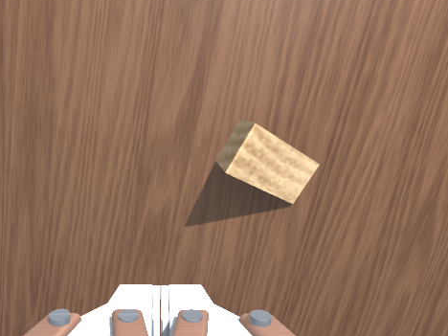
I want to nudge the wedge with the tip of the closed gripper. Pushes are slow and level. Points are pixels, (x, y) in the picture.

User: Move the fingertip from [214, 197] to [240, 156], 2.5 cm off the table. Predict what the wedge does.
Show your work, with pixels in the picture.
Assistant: In the picture, it goes mostly up.
The center of mass is at [260, 159].
The push's line passes left of the center of mass.
Pushing up, left of the center of mass, turns it clockwise.
Answer: It slides, and turns clockwise by about 20° (seen from above).
